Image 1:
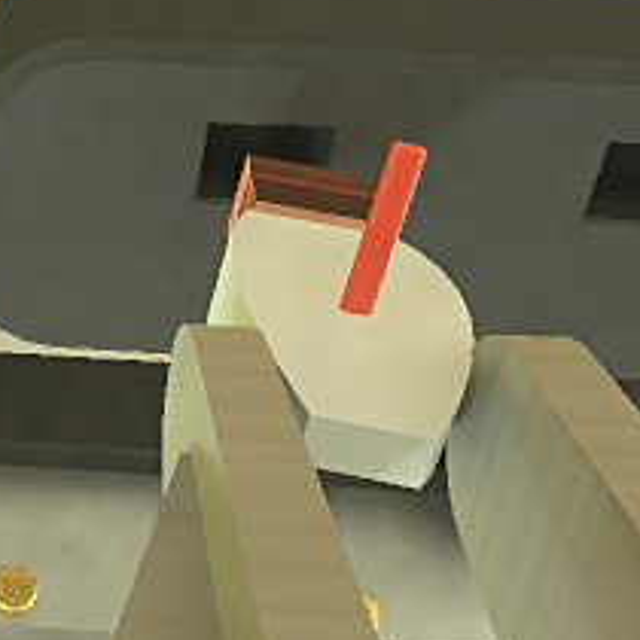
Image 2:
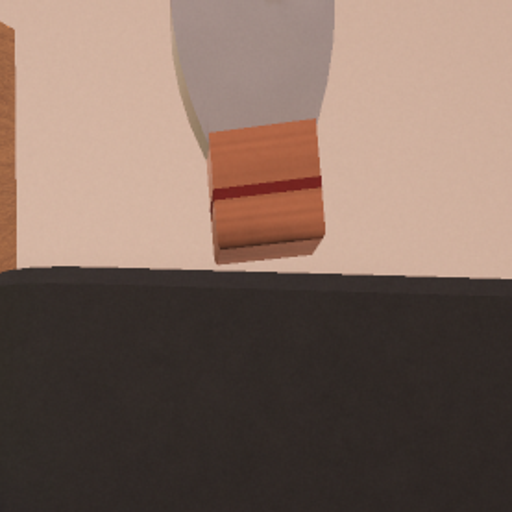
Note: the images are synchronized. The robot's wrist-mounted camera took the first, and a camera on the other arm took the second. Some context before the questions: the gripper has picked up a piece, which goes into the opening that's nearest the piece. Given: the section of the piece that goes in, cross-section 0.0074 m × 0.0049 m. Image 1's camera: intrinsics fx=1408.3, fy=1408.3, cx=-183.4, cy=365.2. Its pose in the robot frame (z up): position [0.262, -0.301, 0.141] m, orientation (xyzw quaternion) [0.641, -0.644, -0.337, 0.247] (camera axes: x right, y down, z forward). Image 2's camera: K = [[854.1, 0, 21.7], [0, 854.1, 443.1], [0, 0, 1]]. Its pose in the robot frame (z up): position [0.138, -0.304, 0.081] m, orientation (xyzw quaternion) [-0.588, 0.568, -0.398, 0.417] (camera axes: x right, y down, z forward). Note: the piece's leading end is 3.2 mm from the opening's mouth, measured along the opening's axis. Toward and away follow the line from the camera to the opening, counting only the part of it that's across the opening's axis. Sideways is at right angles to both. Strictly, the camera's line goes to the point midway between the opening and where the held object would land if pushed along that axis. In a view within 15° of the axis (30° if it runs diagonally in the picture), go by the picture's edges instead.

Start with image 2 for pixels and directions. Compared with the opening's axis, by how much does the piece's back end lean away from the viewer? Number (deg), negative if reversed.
5
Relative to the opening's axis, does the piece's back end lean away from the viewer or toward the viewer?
away
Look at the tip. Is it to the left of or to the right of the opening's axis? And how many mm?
right, 1.7 mm
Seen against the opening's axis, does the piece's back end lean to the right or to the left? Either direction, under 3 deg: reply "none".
left
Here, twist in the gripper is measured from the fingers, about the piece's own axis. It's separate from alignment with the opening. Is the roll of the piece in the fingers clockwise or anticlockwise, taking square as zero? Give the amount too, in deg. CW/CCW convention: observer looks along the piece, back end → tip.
clockwise, 8 deg
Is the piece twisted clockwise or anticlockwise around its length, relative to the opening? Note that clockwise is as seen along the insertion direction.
clockwise
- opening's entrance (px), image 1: [264, 165]
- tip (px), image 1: [297, 201]
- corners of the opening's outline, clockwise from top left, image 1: [209, 124], [335, 130], [318, 205], [196, 199]
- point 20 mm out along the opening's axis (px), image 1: [332, 334]
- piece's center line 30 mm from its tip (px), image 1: [362, 442]
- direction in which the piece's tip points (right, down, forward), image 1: [0.20, -0.45, 0.87]
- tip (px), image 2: [267, 252]
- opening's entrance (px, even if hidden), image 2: [241, 296]
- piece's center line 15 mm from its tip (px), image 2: [251, 51]
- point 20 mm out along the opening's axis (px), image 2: [257, 18]
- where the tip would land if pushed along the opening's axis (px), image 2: [265, 296]
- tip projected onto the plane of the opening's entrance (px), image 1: [287, 178]
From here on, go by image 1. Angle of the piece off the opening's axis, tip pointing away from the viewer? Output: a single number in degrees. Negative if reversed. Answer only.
9
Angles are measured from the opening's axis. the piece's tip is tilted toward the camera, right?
no
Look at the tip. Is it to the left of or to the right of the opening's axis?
right
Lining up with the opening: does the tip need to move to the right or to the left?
left
